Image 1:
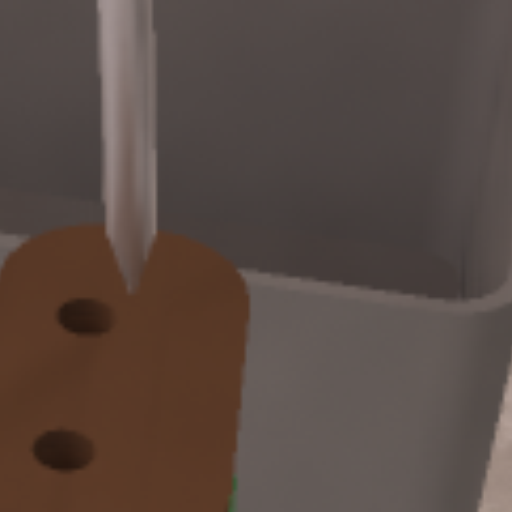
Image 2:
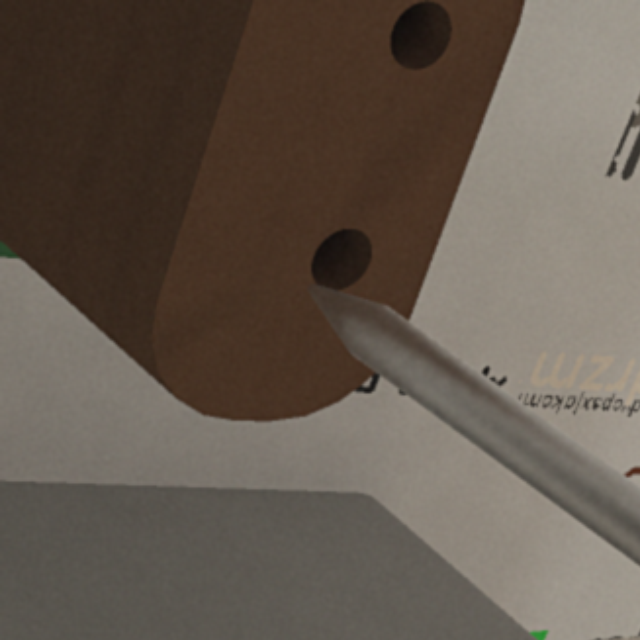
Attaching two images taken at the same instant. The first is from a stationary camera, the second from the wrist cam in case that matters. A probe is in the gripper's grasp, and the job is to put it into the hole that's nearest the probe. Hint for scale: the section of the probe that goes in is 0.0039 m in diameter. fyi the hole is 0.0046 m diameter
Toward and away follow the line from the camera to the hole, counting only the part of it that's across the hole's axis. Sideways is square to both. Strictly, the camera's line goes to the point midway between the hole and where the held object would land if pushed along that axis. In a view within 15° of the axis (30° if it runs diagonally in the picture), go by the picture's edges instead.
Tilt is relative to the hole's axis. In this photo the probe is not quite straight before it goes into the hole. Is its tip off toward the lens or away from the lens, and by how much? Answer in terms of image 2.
Toward the lens, 5°
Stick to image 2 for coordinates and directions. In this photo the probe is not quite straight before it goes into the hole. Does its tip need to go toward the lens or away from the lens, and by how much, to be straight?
Away from the lens, 5°
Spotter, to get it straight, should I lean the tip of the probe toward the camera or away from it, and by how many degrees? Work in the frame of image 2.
Away from the camera, 5°
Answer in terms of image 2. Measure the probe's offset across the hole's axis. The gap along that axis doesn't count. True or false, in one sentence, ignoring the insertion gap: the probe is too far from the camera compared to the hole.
False, it is not too far from the camera.
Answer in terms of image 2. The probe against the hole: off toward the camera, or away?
toward the camera
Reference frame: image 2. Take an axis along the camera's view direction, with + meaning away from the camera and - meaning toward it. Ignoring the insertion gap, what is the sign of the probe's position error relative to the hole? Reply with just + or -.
-
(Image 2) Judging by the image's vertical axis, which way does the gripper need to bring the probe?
Up
